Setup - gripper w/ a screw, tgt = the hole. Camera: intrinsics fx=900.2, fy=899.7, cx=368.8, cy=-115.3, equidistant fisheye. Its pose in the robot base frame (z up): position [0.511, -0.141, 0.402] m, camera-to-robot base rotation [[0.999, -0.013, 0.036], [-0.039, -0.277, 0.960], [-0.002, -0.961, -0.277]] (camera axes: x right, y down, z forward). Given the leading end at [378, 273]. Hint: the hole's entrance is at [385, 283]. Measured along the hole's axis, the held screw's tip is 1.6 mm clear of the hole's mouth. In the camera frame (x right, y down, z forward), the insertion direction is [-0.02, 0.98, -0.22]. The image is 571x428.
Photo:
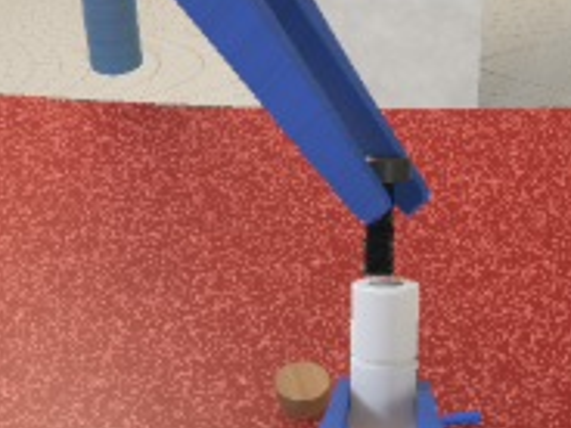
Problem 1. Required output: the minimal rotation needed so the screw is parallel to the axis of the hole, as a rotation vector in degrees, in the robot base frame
[0, 0, 0]
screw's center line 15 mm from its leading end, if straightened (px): [380, 194]
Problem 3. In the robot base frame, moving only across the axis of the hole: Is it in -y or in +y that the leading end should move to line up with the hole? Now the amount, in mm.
Can't tell exactly from this view: somewhere between 5.0 mm -y and 7.0 mm +y. I'd look again from closer, or from another side.
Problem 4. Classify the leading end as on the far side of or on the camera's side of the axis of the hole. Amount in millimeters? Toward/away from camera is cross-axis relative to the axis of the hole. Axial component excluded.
Unclear from this view: somewhere between 6.0 mm to the camera's side and 6.0 mm to the far side. A closer look or another angle would help.
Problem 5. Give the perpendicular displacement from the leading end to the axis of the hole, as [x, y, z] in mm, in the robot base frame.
[1.3, -1.1, 0.5]
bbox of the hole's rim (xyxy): [368, 279, 403, 287]
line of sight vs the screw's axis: 77.9°
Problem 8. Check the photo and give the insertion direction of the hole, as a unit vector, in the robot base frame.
[-0.04, -0.48, -0.88]
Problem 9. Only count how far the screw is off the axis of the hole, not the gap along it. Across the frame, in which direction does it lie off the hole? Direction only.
left
